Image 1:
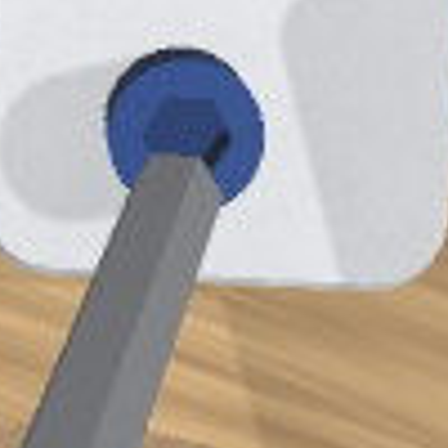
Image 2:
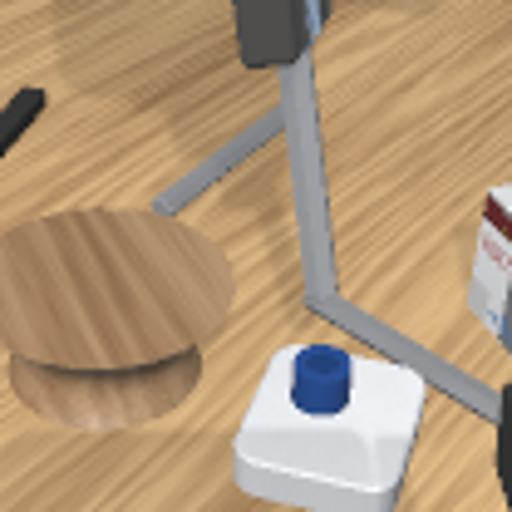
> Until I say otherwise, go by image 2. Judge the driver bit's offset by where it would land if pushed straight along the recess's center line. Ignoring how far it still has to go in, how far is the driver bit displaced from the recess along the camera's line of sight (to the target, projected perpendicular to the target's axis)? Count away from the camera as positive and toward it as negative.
+2.0 mm

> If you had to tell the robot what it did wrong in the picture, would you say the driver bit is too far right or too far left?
I'd say it's too far left.

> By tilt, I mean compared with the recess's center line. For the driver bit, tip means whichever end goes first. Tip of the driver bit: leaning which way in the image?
Right

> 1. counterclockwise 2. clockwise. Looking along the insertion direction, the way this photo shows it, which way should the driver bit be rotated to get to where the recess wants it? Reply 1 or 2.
2

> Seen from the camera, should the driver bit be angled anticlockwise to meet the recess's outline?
No

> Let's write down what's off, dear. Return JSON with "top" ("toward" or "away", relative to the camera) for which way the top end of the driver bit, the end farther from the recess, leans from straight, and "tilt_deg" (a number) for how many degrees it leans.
{"top": "away", "tilt_deg": 14}

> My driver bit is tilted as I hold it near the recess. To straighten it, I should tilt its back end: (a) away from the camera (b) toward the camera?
b
